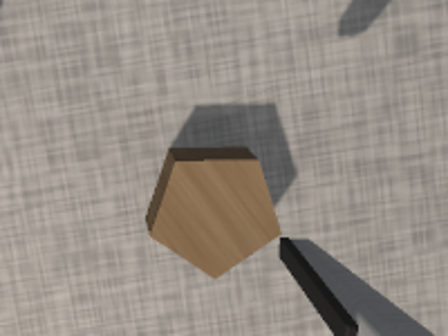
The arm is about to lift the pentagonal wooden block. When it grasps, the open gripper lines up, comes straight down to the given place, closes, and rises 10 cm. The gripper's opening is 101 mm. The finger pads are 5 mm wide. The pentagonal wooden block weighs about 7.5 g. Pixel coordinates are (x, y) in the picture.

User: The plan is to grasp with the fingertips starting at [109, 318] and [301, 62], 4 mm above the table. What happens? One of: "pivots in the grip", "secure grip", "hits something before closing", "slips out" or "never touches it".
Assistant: secure grip
